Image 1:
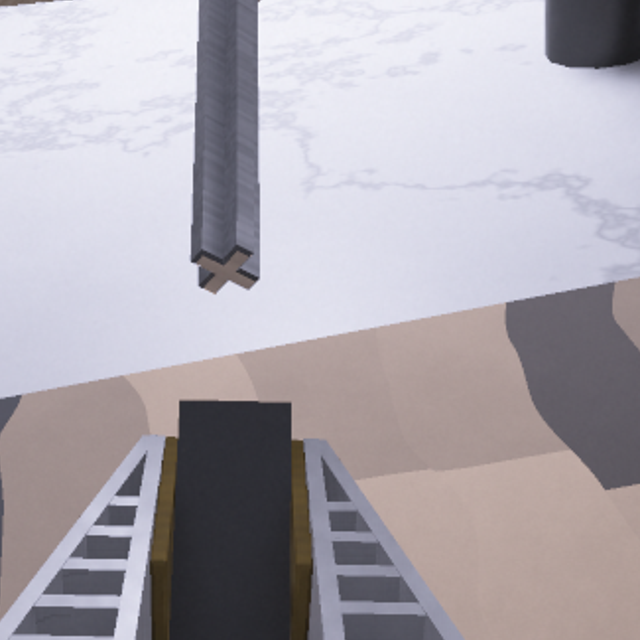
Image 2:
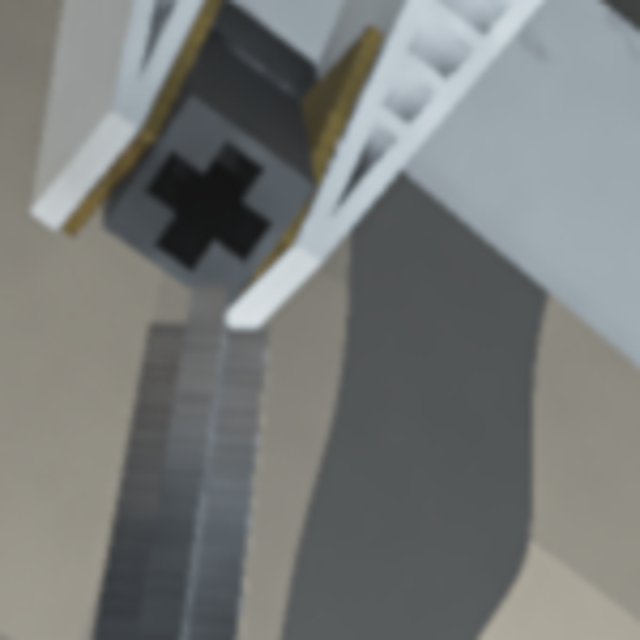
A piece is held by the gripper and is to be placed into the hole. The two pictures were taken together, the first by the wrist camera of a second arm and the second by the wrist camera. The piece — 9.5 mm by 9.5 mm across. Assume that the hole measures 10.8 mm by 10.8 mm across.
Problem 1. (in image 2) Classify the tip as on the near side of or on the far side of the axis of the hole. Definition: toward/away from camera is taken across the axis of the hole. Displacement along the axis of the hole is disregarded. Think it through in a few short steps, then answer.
Image 2: tip at [209, 338], hole at [209, 207]
Image 1: tip at [225, 272], hole at [234, 427]
Let g be the gap along the axis, d the offset away from image 2's camera, and s the offset to the right in image 2
s ≈ -0.5 mm
In image 2 it looks 9.8 mm out along the axis: 0.26 g + 0.97 d = 9.8
In image 1 it looks 20.7 mm out along the axis: 0.88 g - 0.37 d + 0.3 s = 20.7
Solving: g = 25.1 mm, d = 3.4 mm
Answer: Far side
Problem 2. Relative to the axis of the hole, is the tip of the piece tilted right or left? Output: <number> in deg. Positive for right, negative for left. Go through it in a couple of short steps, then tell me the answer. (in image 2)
Tip at [209, 338]
30 mm back along its center line: [182, 528]
If it were straight, that would be at [215, 474]
The difference has a component of 36.9 px left
At about 14.34 px/mm, that's 36.9 / 14.34 = 2.6 mm
Its tail end leans asin(2.6 / 30) = 5° that way, so its tip points right
Answer: 5
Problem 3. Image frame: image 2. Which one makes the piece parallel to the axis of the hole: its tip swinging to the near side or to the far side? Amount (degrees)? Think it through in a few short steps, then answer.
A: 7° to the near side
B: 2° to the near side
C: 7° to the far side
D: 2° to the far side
If it were straight, the piece would be seen about 18° from end-on
It's seen about 25° from end-on
Its tail end leans 25 - 18 = 7° to the far side, so its tip points to the near side
Answer: C
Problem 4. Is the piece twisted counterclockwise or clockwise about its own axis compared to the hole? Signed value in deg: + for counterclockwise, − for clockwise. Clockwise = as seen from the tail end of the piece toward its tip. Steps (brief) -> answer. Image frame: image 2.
Across its tip, its midline runs from [155, 335] to [263, 341]
Matched to the hole, that would run from [165, 308] to [252, 368]
So it's rolled about 33° counterclockwise
Answer: 33
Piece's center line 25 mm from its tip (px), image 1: [226, 147]
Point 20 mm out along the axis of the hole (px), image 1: [237, 292]
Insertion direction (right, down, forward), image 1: [-0.02, 0.93, -0.38]
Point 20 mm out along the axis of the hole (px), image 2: [212, 275]
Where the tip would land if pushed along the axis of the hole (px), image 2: [204, 247]
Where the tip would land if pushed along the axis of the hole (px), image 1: [220, 438]
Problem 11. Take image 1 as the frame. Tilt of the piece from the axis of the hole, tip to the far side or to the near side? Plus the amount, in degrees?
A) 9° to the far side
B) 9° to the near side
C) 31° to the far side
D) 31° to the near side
B
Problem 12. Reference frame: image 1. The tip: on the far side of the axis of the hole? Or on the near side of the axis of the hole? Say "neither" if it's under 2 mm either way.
Far side
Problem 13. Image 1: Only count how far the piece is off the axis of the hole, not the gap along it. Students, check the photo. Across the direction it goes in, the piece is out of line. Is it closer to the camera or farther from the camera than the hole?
Farther
